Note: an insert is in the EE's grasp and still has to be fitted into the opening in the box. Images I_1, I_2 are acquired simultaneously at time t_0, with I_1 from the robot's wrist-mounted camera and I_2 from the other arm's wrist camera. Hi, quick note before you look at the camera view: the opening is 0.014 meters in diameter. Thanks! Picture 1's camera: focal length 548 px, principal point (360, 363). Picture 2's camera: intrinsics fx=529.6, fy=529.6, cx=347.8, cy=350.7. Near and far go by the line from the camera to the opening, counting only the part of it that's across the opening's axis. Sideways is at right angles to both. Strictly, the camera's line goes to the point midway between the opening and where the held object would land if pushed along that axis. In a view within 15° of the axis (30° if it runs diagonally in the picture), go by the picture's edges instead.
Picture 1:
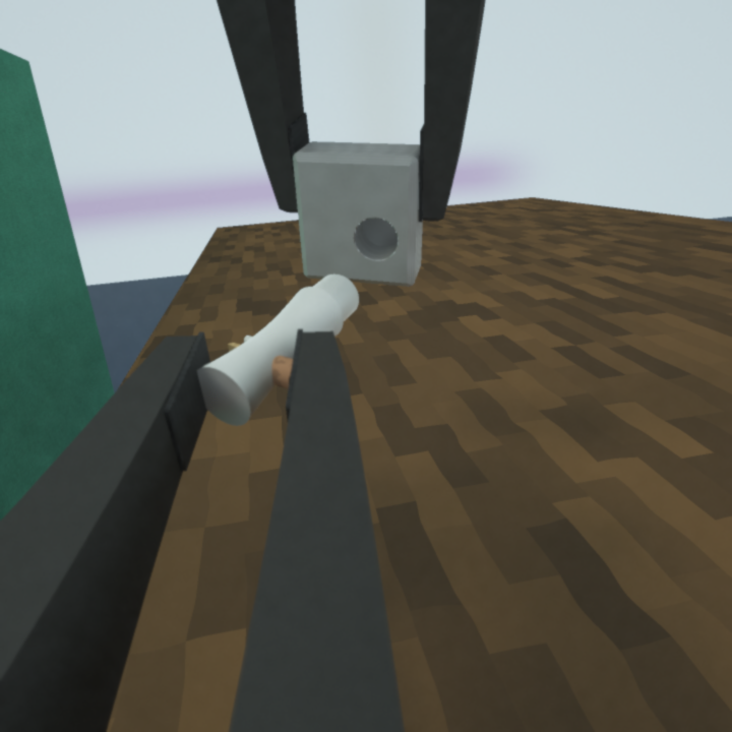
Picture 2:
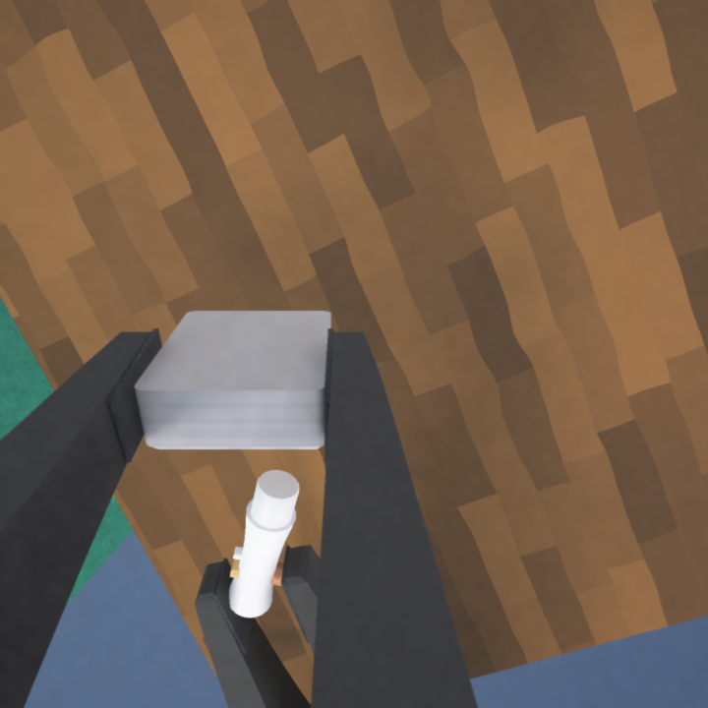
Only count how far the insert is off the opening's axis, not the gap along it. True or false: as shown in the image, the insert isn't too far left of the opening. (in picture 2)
False

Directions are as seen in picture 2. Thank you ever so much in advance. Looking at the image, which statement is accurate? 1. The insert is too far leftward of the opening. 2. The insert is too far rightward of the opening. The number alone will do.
1

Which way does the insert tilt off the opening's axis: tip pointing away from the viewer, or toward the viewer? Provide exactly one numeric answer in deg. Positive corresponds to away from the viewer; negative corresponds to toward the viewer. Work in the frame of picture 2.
-3

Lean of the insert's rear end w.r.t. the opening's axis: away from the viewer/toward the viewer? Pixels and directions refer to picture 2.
Away

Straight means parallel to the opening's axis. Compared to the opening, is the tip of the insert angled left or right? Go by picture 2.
Right.

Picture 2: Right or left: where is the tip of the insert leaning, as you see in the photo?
right

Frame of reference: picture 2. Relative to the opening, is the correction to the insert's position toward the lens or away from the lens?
Toward the lens

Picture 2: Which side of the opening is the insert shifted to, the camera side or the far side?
The far side, 3.6 mm.
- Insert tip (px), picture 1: (340, 294)
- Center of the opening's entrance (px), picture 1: (375, 239)
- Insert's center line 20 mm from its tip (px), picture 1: (299, 329)
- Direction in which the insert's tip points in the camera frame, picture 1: [0.47, -0.52, 0.71]
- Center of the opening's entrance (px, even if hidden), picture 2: (281, 394)
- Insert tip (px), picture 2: (278, 484)
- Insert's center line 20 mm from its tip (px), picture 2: (266, 532)
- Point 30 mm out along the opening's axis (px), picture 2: (287, 485)
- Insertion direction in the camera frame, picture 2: [0.00, -0.90, -0.45]
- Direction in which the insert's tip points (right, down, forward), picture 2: [0.25, -0.86, -0.45]
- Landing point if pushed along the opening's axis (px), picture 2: (271, 387)
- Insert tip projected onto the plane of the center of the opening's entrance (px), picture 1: (366, 248)

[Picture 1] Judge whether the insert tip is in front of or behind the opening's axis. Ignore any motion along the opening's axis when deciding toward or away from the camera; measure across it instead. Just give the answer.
Behind

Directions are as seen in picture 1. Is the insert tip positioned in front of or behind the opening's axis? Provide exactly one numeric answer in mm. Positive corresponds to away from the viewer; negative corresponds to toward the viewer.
4.2
